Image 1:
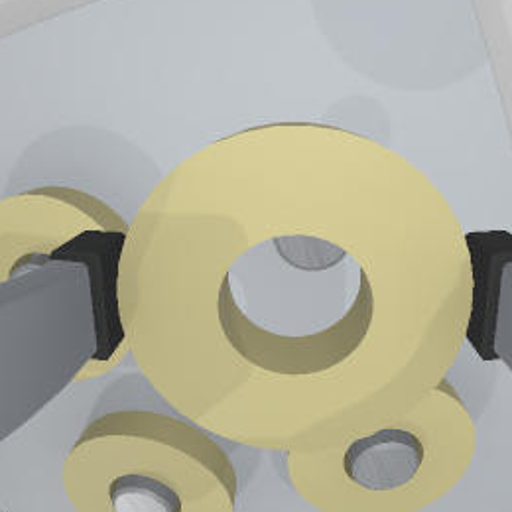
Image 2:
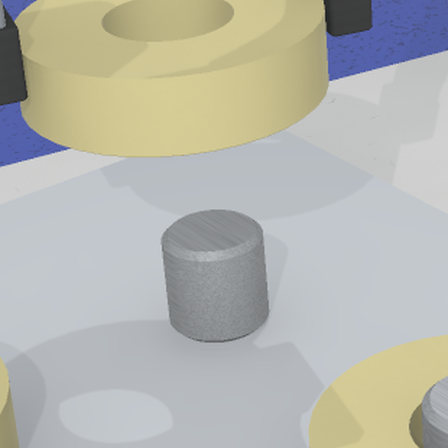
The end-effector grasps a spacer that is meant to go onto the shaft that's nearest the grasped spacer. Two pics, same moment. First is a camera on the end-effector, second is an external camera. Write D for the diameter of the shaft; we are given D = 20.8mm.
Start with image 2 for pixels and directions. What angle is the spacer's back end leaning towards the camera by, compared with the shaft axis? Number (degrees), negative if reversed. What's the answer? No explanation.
0
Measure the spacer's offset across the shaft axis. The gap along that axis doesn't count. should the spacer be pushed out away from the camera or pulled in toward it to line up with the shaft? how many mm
pushed out away from the camera, 2 mm
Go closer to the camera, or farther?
Farther.
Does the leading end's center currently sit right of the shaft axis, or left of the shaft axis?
left
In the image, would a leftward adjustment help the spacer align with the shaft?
No
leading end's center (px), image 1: (294, 277)
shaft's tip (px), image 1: (313, 234)
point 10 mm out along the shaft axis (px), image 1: (314, 245)
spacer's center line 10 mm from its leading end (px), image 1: (295, 296)
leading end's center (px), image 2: (175, 91)
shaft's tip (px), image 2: (211, 230)
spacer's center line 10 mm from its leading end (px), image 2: (170, 43)
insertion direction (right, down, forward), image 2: [0.06, 0.90, 0.43]
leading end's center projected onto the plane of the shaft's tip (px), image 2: (189, 235)
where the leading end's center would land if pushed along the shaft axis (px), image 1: (294, 235)
